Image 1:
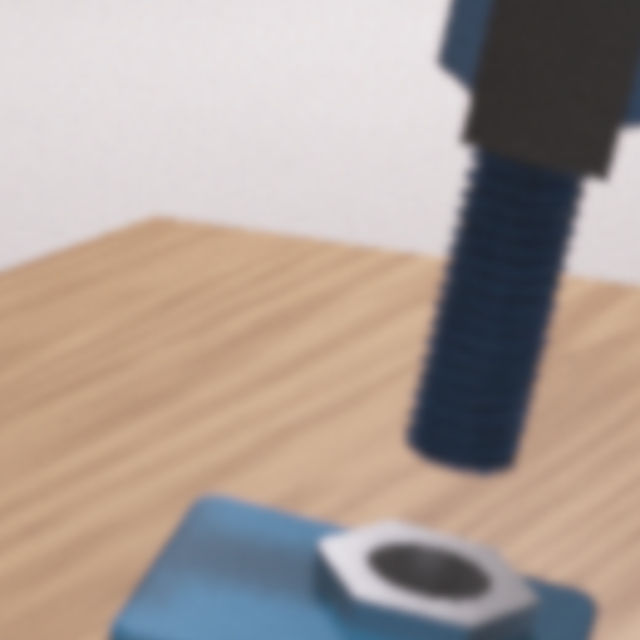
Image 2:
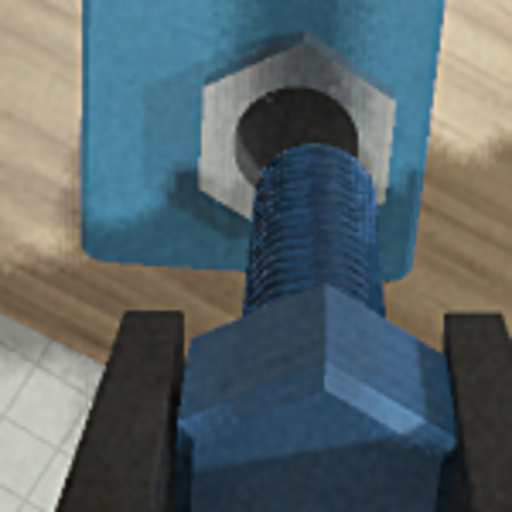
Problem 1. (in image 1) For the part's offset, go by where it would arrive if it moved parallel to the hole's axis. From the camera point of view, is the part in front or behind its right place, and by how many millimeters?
Behind, 2.6 mm
